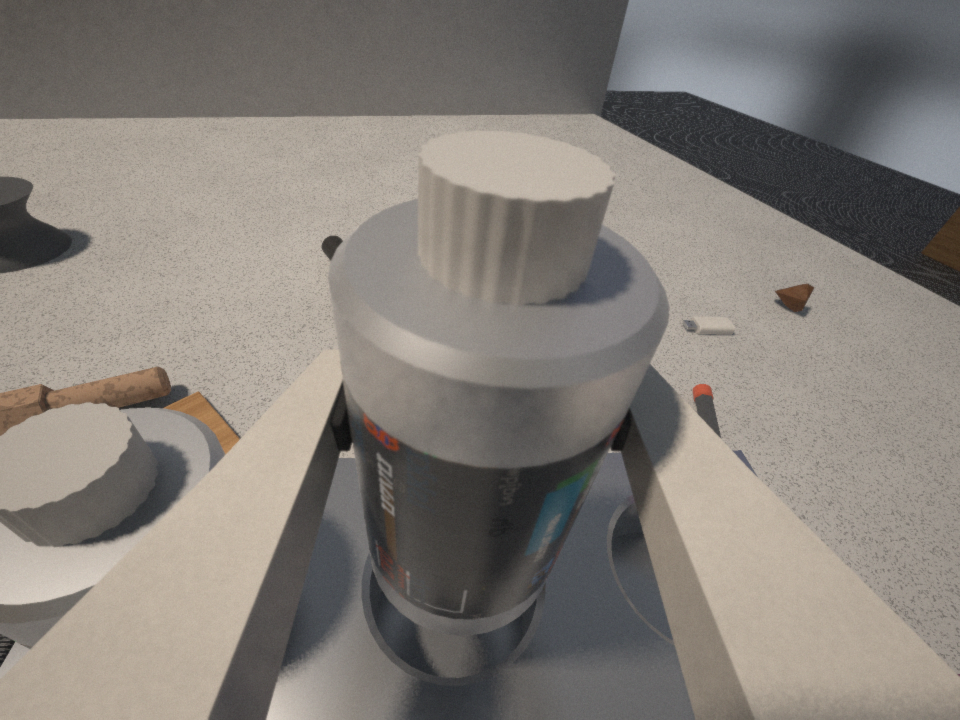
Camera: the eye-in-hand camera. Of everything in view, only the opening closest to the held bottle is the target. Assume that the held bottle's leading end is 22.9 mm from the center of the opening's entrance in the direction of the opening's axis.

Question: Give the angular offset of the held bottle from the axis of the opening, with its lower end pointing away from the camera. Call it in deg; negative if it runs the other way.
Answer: 0
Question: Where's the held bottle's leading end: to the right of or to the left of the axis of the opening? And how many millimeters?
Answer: right, 0.5 mm
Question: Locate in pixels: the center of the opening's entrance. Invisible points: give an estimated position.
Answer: (455, 575)
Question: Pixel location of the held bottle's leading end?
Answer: (462, 537)
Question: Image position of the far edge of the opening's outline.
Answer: (465, 500)
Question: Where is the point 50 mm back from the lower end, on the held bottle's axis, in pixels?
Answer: (482, 398)
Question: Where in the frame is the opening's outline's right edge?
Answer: (538, 587)
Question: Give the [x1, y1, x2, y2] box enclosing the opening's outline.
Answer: [369, 499, 538, 675]
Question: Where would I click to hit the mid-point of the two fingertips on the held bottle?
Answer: (480, 361)
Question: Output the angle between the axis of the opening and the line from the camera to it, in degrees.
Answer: 22°
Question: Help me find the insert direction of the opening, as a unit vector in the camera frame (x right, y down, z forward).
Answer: [-0.09, 0.74, 0.67]
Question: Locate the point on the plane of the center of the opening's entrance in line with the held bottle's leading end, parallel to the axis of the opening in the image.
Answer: (456, 575)
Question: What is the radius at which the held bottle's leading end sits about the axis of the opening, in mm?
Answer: 0.5 mm
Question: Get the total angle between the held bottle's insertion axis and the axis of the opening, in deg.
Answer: 0°
